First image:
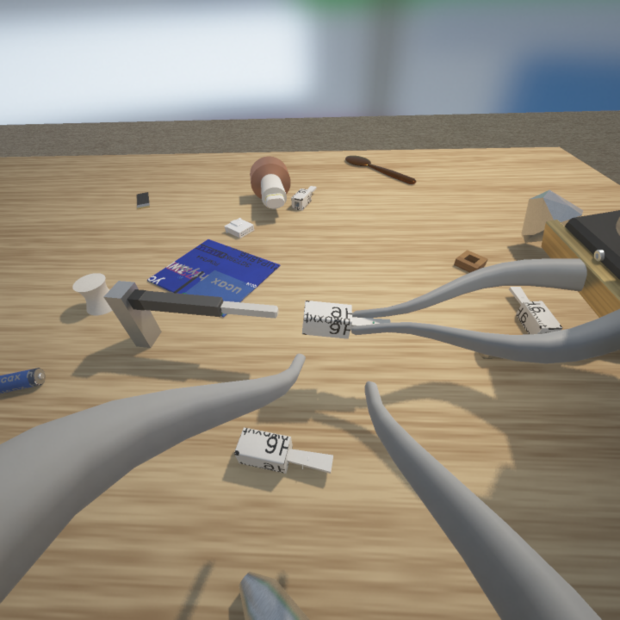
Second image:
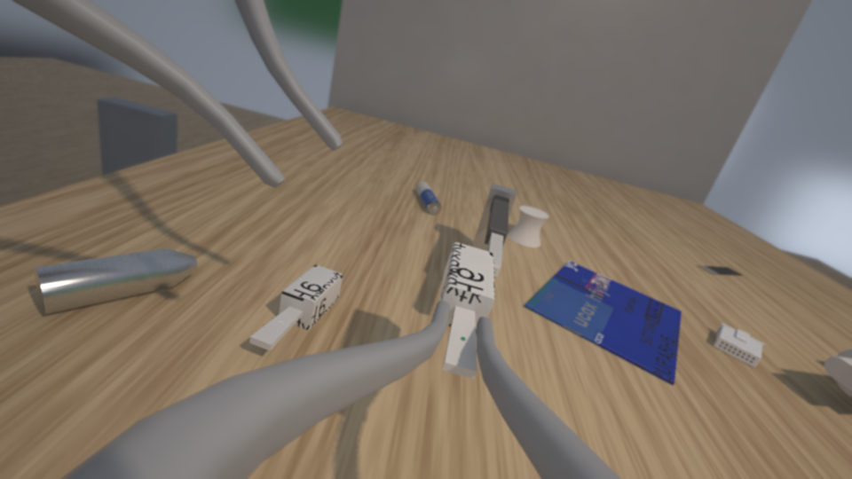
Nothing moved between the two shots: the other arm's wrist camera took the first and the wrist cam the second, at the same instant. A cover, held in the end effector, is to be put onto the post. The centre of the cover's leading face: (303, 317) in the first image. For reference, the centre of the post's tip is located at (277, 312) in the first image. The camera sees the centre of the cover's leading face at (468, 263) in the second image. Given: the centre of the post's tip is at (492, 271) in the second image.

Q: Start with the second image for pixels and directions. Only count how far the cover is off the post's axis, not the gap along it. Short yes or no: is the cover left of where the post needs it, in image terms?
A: Yes
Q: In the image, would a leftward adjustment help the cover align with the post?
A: No
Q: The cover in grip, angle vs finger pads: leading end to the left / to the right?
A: Left
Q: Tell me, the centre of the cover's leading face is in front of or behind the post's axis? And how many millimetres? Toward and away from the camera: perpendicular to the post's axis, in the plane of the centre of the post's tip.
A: 9 mm in front
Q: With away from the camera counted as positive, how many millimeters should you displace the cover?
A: 9 mm
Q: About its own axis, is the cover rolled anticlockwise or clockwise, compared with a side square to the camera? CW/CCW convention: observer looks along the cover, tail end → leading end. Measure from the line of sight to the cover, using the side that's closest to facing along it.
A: Clockwise
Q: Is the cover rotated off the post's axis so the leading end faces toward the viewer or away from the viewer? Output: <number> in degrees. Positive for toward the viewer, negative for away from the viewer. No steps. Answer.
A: +6.9
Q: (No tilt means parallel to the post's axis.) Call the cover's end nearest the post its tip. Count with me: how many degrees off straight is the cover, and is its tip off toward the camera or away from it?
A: 6.9 degrees, toward the camera.
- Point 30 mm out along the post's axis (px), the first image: (331, 317)
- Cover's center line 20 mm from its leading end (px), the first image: (342, 321)
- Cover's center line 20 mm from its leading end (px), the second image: (465, 302)
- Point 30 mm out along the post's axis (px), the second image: (487, 315)
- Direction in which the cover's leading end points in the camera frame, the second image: [0.12, -0.46, 0.88]
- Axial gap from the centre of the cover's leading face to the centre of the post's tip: 17 mm
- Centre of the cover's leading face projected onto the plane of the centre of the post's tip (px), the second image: (472, 244)
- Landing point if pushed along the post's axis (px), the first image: (272, 314)
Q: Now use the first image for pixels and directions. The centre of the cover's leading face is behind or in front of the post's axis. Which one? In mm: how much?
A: 12 mm in front
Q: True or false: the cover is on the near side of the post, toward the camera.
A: True
